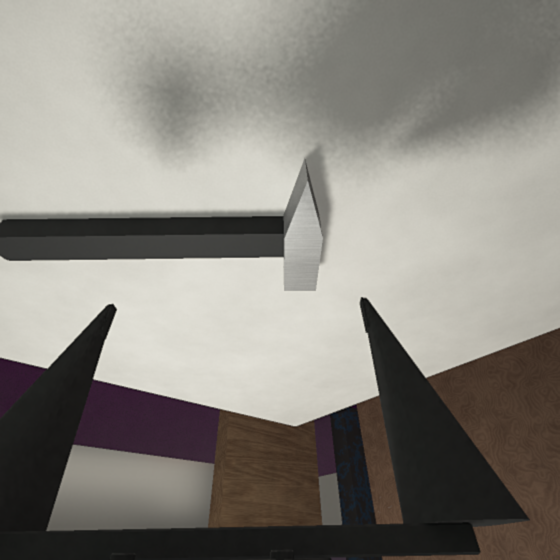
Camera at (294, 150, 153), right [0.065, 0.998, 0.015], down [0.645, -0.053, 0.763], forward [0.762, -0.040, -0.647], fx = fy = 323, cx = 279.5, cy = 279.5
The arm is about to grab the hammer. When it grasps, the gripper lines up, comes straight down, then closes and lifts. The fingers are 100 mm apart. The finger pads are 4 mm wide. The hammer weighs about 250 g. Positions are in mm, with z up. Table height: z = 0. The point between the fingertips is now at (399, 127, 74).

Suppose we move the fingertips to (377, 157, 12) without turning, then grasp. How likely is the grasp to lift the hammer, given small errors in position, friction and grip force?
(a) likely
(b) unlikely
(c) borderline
c

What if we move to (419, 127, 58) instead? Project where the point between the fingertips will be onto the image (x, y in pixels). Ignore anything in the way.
(246, 300)

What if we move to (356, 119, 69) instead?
(191, 210)
